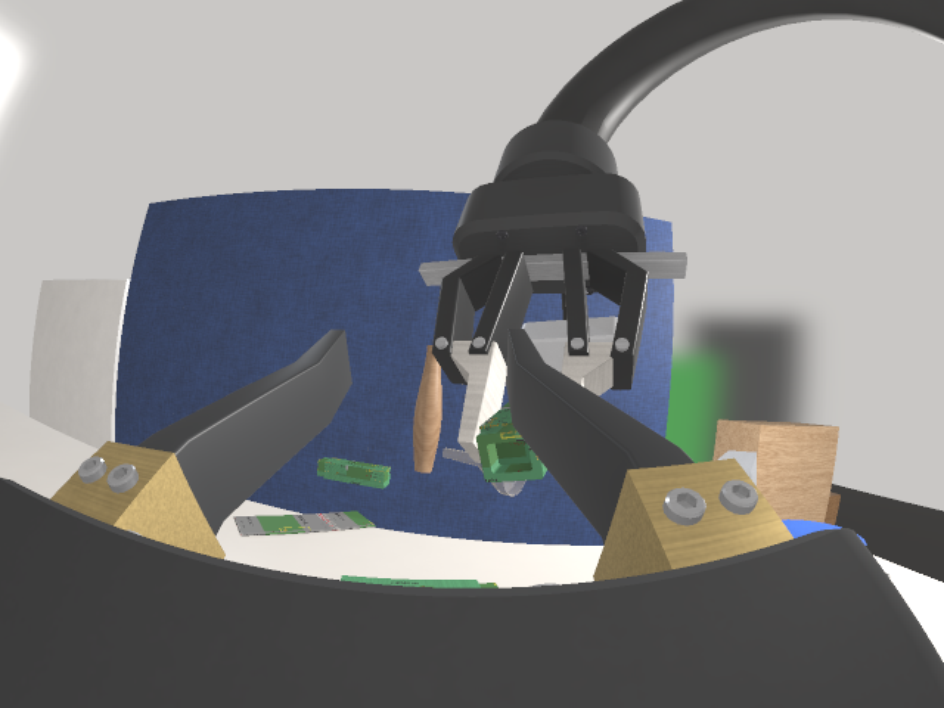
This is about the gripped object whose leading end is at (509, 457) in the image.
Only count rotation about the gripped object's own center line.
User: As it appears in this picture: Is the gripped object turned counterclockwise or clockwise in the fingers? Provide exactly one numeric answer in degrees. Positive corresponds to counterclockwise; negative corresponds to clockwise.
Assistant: 10
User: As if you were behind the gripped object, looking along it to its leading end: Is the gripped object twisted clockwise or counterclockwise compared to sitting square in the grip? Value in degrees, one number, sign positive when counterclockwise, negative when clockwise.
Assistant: -10
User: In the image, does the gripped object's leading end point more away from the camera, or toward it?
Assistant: Toward
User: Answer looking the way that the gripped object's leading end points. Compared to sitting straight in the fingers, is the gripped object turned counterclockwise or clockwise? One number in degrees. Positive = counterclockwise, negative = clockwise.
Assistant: -10
